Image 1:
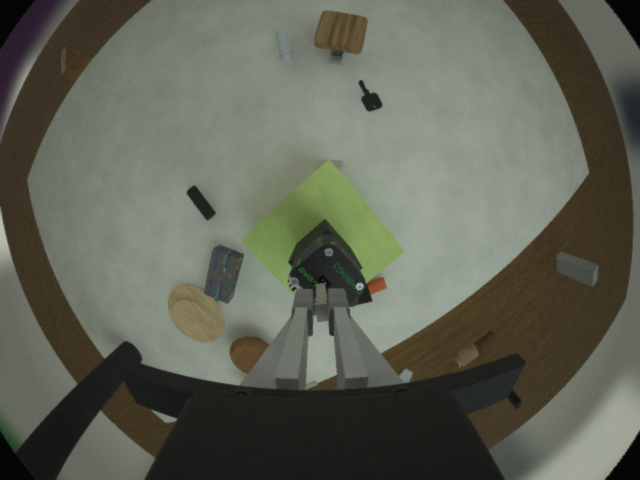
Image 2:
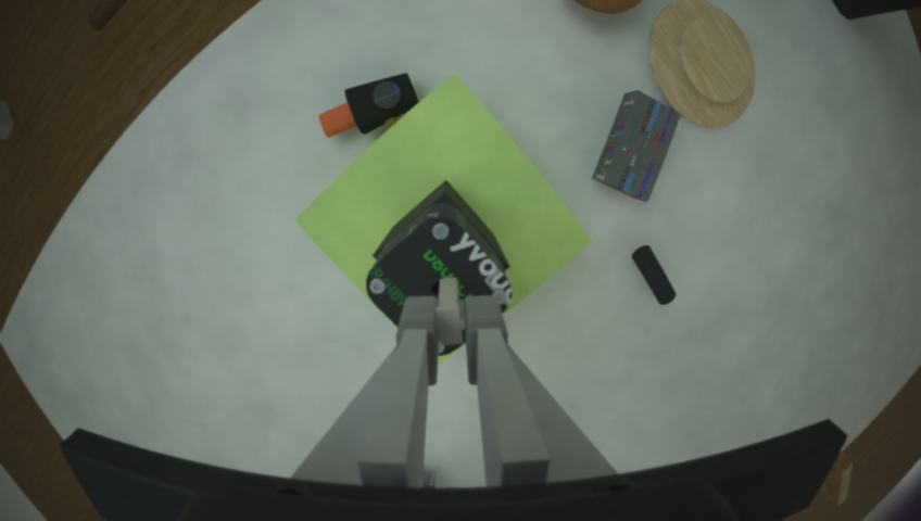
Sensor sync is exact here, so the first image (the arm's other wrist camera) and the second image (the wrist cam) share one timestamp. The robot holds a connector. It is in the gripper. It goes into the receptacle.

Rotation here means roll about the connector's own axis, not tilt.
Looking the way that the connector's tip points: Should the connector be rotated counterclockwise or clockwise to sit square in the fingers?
Clockwise
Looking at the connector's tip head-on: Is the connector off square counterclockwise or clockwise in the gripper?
Clockwise
